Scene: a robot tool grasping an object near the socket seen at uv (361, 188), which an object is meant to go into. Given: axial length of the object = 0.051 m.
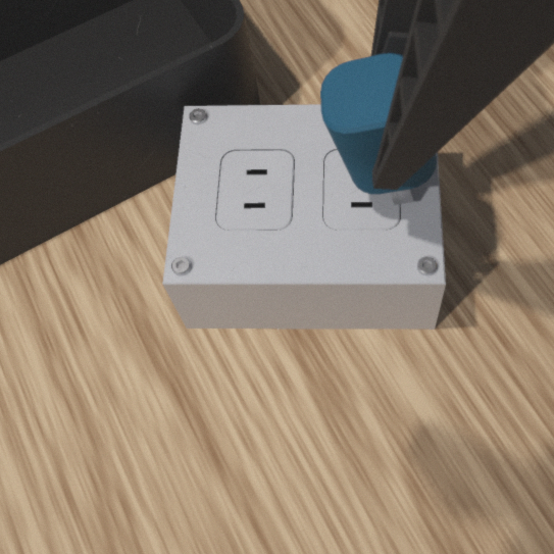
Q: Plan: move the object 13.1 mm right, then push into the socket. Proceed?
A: Not yet. That move goes the wrong way. Swing the object's tail end 13 deg right and 3 deg away from the camera, pivoting on its tip. Roll it 3 deg clockwise, as seen from its tail end. Shift the object 13.1 mm left. Then push it straight in.
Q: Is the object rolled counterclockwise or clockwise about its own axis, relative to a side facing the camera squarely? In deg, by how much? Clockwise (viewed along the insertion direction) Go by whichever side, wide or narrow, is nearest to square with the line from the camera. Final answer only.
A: 13 deg clockwise
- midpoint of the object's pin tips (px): (402, 184)
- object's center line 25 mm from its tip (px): (386, 142)
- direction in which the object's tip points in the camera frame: [0.28, 0.42, 0.86]
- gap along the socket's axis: 2.8 mm
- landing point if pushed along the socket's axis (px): (402, 189)
